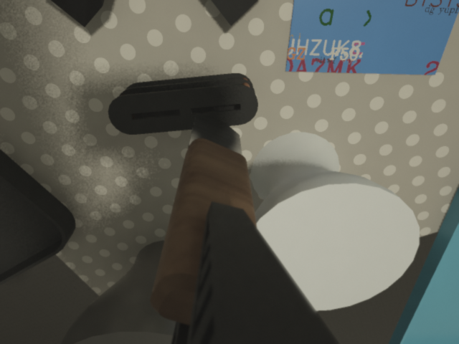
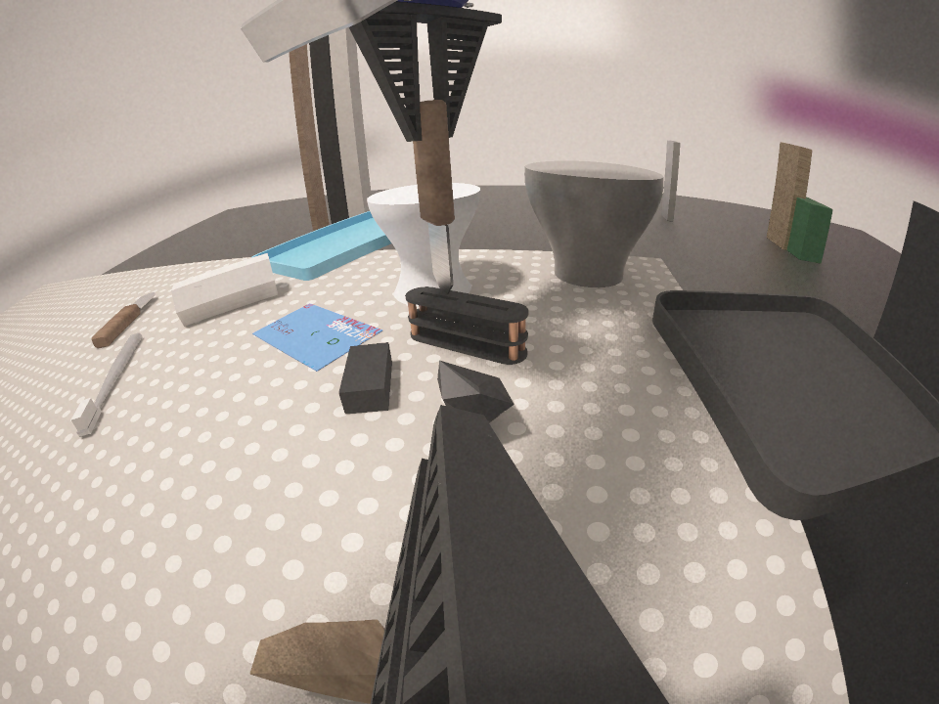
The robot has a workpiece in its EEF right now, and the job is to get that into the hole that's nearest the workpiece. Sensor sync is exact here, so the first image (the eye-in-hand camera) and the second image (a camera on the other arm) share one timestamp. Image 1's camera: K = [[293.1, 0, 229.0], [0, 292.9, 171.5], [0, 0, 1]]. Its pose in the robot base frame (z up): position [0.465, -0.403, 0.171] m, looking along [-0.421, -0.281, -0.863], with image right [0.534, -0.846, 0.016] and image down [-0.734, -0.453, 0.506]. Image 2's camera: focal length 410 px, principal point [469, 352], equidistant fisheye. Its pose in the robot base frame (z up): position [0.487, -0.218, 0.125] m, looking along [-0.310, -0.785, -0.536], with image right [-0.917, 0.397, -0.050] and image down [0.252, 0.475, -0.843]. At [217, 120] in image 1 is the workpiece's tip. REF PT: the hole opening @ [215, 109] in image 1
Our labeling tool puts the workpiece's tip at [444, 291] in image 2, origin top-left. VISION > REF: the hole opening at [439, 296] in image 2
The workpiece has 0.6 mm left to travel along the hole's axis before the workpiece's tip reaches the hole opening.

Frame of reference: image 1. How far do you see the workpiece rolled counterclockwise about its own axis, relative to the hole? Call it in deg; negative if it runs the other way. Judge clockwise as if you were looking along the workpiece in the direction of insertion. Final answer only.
-31
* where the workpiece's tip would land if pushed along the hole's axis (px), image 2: [444, 292]
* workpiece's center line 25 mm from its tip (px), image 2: [440, 251]
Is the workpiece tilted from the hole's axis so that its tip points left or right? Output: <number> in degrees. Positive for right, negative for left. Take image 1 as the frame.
0
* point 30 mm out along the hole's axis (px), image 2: [434, 246]
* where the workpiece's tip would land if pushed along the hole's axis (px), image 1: [217, 120]
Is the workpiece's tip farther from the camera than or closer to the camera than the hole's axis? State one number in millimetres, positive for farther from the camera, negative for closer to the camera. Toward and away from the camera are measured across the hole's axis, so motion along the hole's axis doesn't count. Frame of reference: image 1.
6.0
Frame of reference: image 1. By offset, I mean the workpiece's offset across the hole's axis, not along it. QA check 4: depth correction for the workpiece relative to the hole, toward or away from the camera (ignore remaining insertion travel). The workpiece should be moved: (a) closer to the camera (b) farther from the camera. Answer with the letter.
a
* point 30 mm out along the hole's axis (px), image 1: [214, 132]
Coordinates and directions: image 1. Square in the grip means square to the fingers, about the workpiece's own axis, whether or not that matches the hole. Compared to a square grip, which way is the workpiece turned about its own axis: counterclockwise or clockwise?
clockwise
